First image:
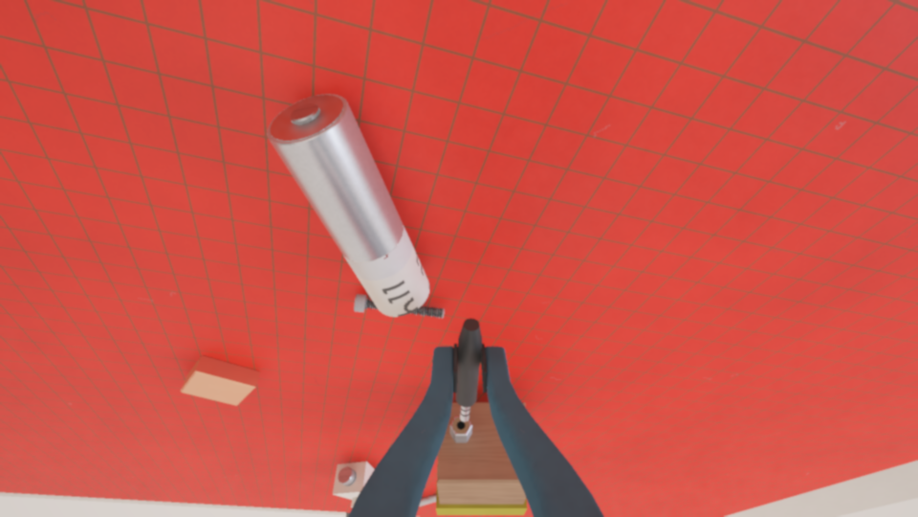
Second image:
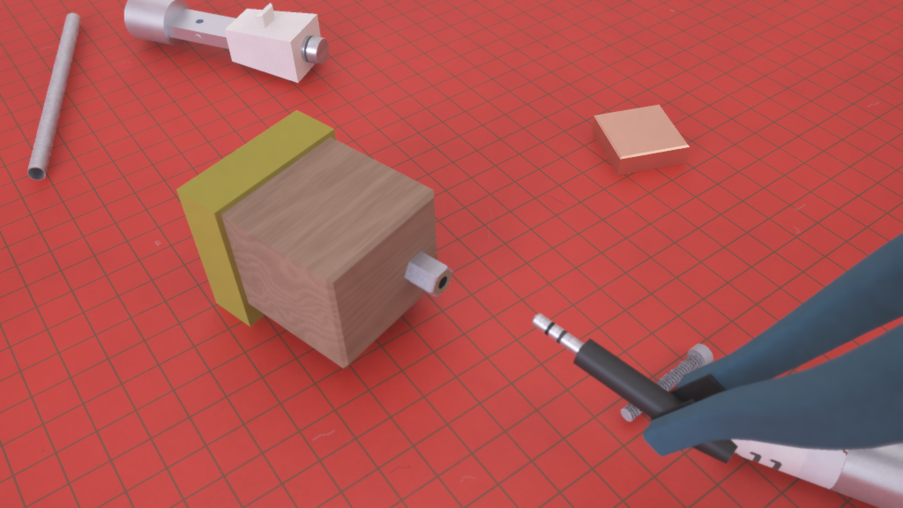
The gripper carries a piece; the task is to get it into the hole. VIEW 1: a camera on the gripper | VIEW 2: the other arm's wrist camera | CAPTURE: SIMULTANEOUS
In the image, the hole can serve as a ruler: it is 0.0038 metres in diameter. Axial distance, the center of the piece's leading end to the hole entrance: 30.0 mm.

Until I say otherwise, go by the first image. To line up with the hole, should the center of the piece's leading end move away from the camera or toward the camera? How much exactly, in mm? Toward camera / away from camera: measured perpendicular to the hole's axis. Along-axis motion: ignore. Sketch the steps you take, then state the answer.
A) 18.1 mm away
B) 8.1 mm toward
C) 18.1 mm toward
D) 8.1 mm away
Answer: The first image: tip at (464, 417), hole at (461, 425)
The second image: tip at (534, 318), hole at (442, 282)
Let g be the gap along the axis, d the offset away from the first image's camera, and s the offset to the right in the first image
s ≈ 1.4 mm
In the first image it looks 2.6 mm out along the axis: 0.34 g + 0.94 d - 0.01 s = 2.6
In the second image it looks 23.7 mm out along the axis: 0.9 g + 0.36 d - 0.26 s = 23.7
Solving: g = 30.0 mm, d = -8.1 mm
So: D
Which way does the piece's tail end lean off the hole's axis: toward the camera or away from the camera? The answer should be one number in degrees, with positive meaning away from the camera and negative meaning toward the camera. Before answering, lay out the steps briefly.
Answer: Tip at (464, 417)
50 mm back along its center line: (470, 332)
If it were straight, that would be at (466, 350)
The difference has a component of 18.2 px away from the camera
At about 3.1 px/mm, that's 18.2 / 3.1 = 5.9 mm
Its tail end leans asin(5.9 / 50) = 7° that way, so its tip points toward the camera
So: 7
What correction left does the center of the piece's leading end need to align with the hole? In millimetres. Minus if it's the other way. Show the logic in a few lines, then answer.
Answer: Tip at (464, 417), hole at (461, 425)
Gap along the axis ≈ 30.0 mm
Pushed straight in, it lands at (463, 445)
Its miss has a component of 3.2 px right
Scale that way ≈ 2.37 px/mm
Offset = 3.2 / 2.37 = 1.4 mm
So: 1.4
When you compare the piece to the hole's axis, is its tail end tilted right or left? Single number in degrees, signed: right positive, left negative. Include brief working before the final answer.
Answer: Tip at (464, 417)
50 mm back along its center line: (470, 332)
If it were straight, that would be at (466, 350)
The difference has a component of 4.3 px right
At about 3.51 px/mm, that's 4.3 / 3.51 = 1.2 mm
Its tail end leans asin(1.2 / 50) = 1° that way, so its tip points left
So: 1
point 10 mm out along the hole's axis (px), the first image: (461, 416)
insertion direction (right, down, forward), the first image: [0.00, 0.65, 0.76]
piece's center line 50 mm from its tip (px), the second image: (717, 444)
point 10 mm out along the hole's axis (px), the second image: (472, 299)
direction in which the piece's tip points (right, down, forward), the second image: [-0.76, -0.53, 0.37]
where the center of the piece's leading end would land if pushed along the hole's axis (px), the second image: (438, 263)
